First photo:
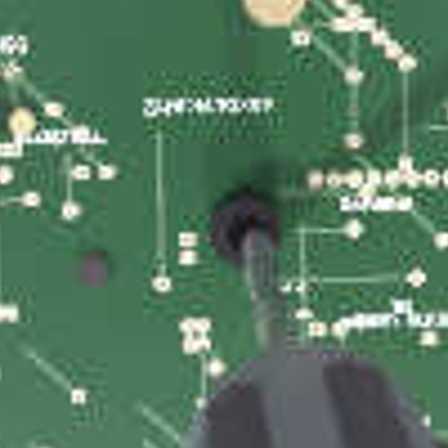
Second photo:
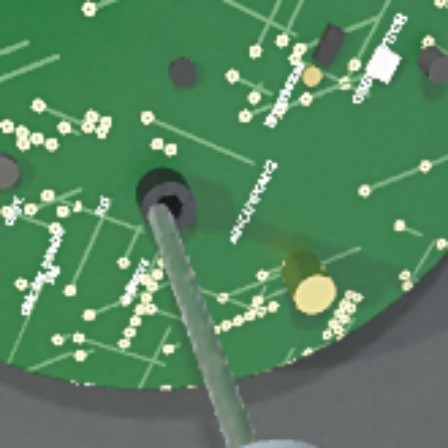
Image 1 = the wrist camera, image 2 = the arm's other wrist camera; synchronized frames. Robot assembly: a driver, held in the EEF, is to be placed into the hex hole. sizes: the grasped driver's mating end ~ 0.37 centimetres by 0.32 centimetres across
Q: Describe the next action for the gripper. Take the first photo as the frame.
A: Roll the driver 3 deg clockwise, as seen from its back end. Shift the driver 1 mm to the left and 1 mm toward the top of the picture. Then guide it straight in.
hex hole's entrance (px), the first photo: (245, 233)
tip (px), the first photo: (256, 244)
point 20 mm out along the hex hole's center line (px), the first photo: (249, 273)
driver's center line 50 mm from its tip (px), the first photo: (287, 374)
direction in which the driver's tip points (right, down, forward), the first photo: [-0.10, -0.34, 0.93]
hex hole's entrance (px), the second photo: (169, 208)
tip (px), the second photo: (158, 213)
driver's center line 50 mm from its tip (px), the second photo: (225, 396)
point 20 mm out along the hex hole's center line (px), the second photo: (197, 270)
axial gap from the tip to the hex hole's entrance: 0 mm
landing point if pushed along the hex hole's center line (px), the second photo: (158, 212)
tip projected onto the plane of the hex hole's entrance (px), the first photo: (256, 243)
